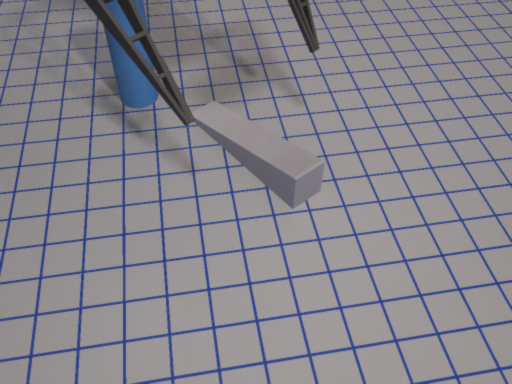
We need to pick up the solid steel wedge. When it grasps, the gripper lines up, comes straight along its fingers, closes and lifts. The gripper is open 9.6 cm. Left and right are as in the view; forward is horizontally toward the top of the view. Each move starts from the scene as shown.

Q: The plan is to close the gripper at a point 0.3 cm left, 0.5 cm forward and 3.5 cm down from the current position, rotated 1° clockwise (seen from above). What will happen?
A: The fingers miss it, and close on air.

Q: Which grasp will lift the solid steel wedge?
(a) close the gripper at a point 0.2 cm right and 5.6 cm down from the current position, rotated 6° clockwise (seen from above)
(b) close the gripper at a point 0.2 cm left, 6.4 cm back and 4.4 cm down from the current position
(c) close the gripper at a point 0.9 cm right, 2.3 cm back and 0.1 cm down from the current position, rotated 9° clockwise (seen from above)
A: (a)
